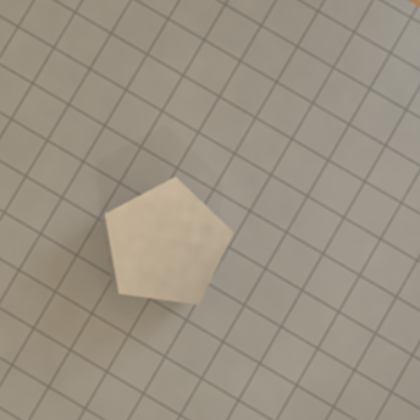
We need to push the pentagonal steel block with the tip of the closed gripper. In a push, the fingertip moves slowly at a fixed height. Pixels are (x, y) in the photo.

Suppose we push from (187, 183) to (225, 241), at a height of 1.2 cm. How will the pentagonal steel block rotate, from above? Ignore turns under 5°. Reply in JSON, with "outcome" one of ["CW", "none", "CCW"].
{"outcome": "CW"}
